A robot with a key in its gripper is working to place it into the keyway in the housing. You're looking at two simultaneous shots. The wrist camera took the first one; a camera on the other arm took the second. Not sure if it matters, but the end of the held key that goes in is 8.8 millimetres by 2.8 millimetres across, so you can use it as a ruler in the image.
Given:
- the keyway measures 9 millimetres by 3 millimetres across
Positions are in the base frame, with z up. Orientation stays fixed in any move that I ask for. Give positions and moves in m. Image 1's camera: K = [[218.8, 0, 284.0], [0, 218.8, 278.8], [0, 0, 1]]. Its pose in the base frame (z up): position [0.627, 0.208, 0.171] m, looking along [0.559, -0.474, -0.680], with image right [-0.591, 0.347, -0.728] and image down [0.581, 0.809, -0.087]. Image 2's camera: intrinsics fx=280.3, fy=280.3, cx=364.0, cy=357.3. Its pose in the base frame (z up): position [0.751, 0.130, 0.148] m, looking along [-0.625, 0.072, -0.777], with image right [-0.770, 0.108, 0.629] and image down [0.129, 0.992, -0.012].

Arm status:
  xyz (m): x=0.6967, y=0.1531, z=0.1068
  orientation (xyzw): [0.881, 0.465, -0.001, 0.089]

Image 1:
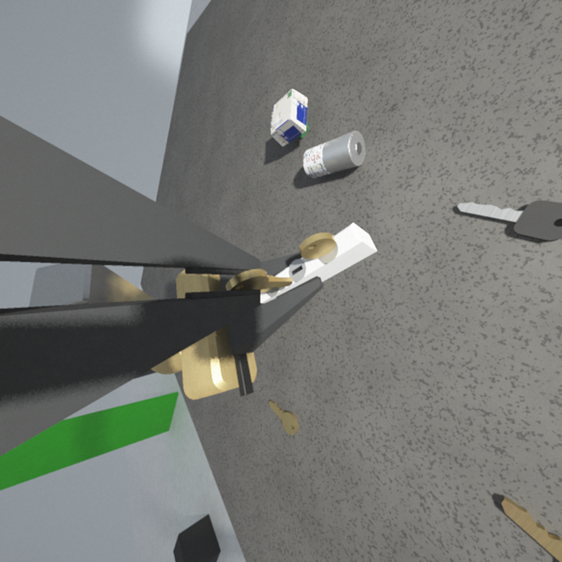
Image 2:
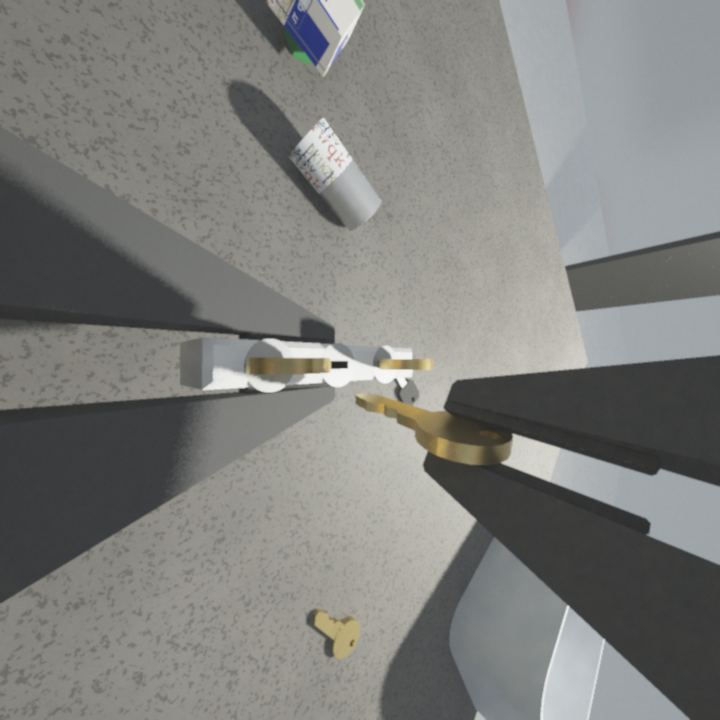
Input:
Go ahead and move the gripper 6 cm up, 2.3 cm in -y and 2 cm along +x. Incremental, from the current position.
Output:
x=0.0200, y=-0.0230, z=0.0600
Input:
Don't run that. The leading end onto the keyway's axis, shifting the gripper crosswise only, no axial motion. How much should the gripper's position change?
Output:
x=-0.0023, y=-0.0101, z=-0.0001
